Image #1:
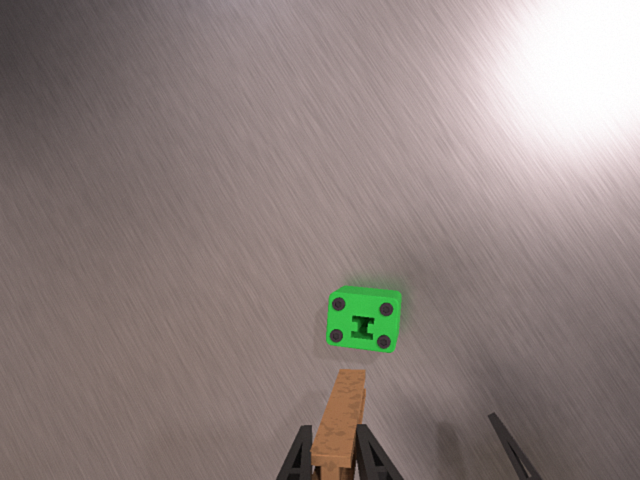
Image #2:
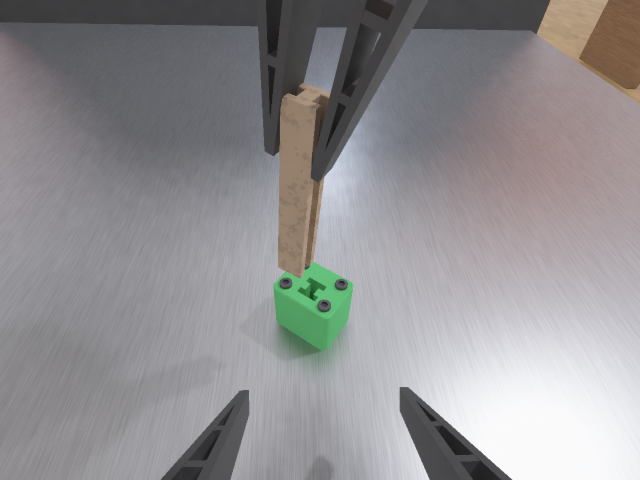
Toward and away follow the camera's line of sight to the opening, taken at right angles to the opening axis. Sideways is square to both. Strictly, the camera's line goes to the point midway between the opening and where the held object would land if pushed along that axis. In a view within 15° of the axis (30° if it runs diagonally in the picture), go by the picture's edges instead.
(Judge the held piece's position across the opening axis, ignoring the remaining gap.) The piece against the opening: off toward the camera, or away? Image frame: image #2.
toward the camera

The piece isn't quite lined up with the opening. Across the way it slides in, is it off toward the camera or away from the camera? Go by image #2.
toward

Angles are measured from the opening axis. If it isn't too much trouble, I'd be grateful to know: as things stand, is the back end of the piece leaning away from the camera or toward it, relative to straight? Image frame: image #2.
Toward

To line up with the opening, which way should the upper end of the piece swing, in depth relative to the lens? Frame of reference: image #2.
Away from the lens

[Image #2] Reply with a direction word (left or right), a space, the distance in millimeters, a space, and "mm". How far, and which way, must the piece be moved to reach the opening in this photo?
right 7.4 mm

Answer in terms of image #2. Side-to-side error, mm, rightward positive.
-7.4 mm

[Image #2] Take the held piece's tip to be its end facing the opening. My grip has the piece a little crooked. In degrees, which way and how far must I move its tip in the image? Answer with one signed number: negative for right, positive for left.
-3°

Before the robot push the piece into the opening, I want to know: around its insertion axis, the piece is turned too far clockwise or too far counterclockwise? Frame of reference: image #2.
Too far counterclockwise

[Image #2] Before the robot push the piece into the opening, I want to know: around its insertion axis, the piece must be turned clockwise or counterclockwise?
Clockwise

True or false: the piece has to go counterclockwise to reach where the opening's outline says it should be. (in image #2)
False.
